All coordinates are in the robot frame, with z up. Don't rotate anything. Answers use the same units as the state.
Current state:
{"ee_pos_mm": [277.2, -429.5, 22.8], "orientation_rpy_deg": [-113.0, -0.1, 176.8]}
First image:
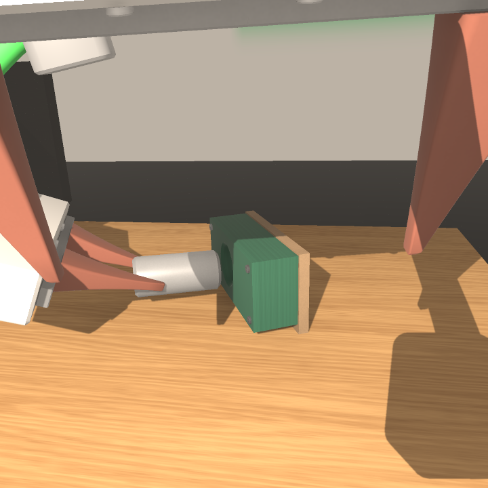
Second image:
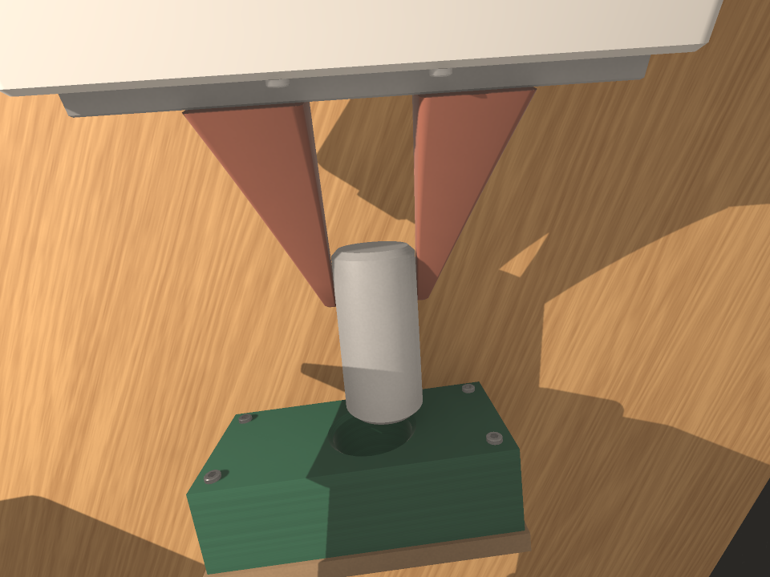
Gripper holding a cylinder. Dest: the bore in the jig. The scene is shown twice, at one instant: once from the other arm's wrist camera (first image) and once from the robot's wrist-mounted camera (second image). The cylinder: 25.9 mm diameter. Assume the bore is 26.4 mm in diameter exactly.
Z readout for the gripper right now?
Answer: 22.8
